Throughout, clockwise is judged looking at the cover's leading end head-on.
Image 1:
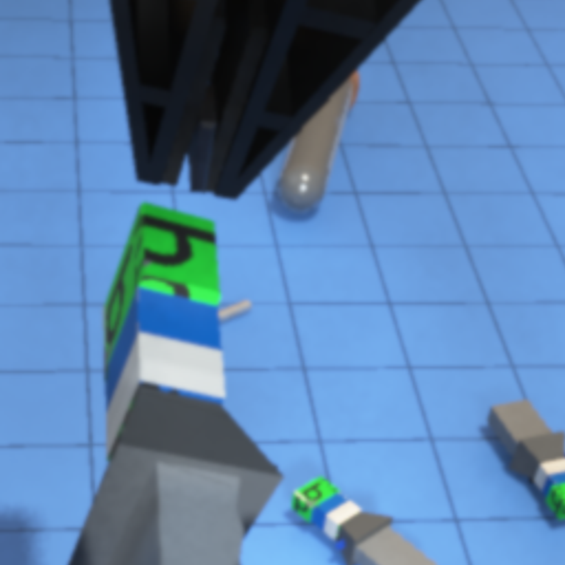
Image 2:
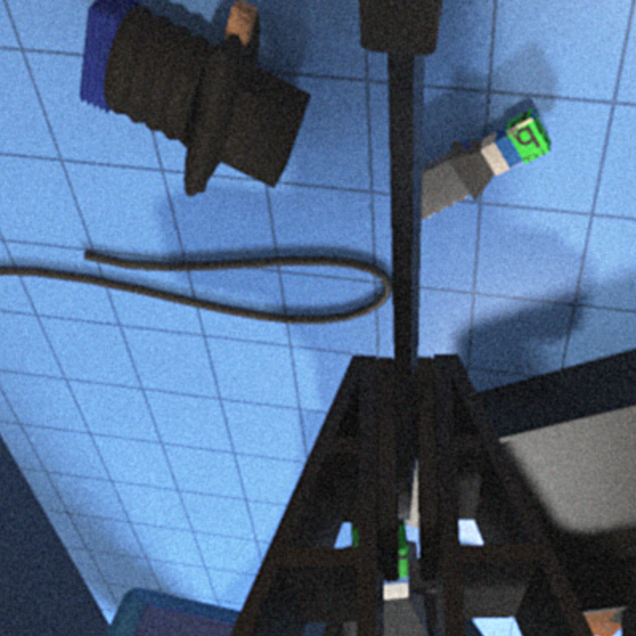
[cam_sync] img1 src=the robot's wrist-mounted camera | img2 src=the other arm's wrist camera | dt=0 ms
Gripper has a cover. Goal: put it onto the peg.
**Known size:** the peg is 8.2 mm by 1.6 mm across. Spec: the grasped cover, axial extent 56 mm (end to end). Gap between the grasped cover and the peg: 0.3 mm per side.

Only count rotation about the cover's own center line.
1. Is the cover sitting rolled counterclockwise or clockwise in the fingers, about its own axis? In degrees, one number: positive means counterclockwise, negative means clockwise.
20
